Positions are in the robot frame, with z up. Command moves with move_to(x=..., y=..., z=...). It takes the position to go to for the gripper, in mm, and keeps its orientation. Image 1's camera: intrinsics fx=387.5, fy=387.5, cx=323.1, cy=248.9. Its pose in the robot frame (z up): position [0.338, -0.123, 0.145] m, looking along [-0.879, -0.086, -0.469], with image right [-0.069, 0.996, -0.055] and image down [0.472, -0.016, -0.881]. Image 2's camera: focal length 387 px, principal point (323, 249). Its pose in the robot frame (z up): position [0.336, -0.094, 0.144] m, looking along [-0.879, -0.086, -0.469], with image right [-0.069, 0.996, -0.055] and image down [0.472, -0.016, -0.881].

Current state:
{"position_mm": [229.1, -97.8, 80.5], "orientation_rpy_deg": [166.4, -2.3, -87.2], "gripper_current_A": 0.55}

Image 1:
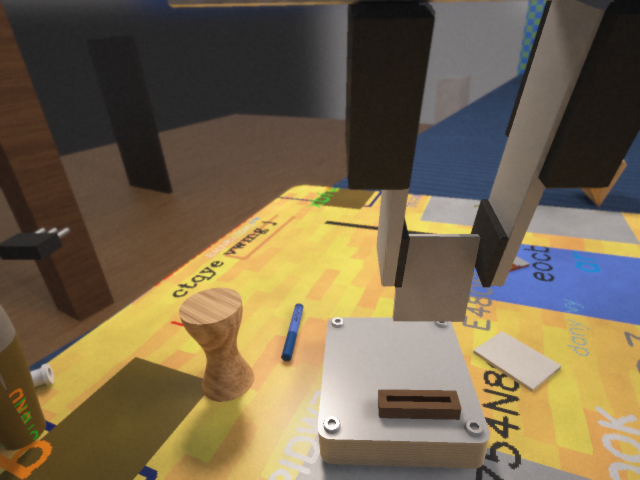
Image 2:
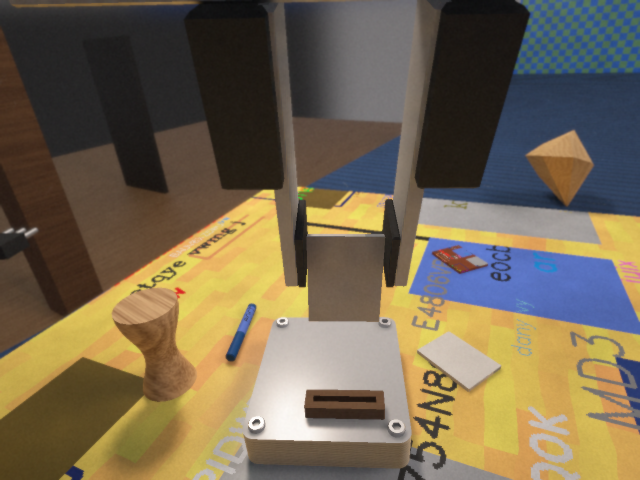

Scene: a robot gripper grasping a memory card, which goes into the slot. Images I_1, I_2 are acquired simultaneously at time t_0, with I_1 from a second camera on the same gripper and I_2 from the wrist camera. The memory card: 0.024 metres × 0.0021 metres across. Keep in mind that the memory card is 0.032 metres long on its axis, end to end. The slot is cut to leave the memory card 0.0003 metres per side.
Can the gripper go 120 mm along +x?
move_to(x=349.1, y=-97.8, z=80.5)
